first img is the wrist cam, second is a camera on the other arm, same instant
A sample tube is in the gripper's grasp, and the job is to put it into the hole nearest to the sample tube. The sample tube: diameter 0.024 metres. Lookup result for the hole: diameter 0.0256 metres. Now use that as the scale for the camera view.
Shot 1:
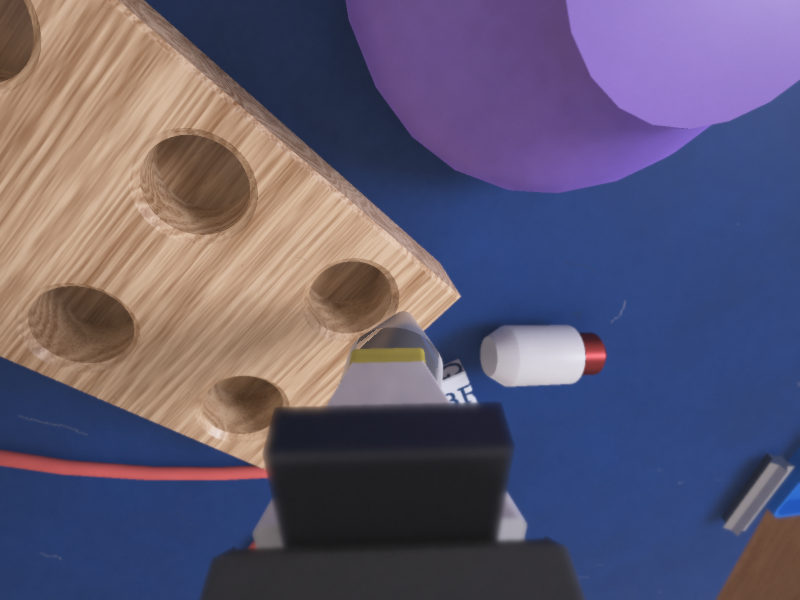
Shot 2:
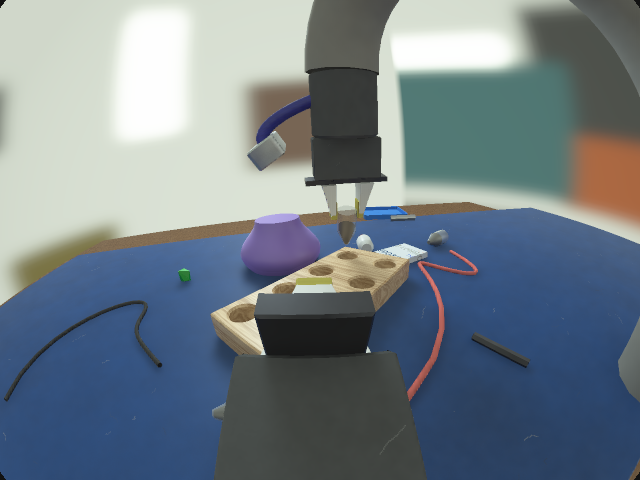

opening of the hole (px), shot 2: (347, 255)
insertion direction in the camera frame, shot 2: [0.06, 0.95, 0.30]
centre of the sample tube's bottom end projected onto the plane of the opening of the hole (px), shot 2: (346, 251)
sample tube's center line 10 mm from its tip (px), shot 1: (400, 340)
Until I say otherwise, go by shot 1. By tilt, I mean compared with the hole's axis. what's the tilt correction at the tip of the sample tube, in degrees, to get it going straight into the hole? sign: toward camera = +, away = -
+5°
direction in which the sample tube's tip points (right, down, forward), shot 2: [0.04, 0.81, 0.59]
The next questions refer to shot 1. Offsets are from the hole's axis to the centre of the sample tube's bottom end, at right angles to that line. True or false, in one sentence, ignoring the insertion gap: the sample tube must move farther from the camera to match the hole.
False, it must not move farther from the camera.
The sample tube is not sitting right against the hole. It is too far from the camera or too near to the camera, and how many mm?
Too far from the camera, by 4.1 mm.
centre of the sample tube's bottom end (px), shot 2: (346, 243)
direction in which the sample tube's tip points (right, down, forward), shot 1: [0.11, -0.51, 0.85]
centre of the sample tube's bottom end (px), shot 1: (403, 320)
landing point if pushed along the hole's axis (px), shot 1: (395, 299)
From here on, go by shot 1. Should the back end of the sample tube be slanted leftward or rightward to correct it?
It should be slanted rightward.
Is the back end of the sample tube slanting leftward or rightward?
It slants leftward.
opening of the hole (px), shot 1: (351, 302)
